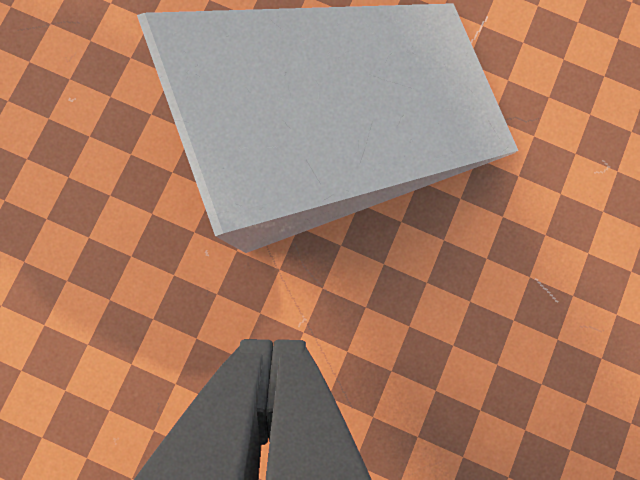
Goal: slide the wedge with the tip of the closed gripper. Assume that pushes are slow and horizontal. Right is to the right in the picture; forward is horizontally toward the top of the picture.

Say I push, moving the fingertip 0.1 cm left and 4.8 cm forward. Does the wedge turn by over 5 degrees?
Yes
